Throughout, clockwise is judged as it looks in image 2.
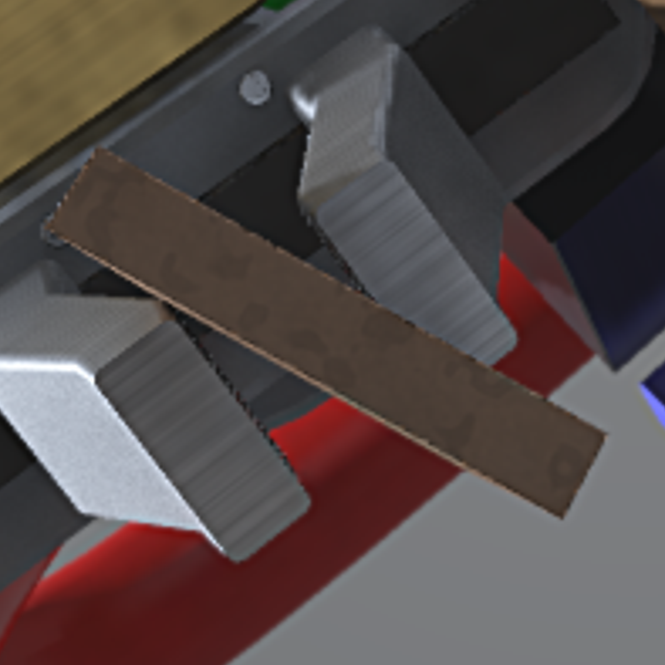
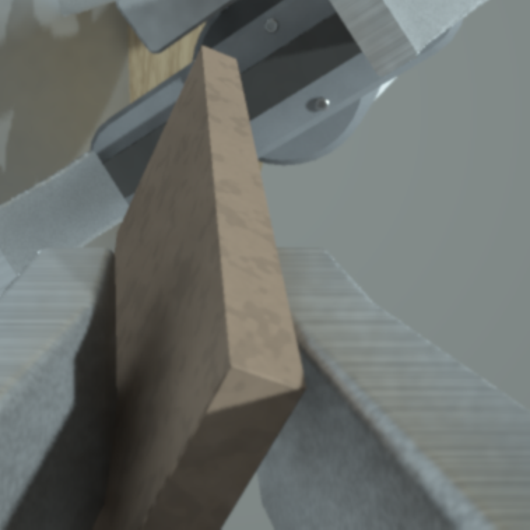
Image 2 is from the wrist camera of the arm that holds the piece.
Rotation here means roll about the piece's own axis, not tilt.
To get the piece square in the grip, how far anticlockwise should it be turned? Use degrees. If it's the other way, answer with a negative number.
23

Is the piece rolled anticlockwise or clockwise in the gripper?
clockwise
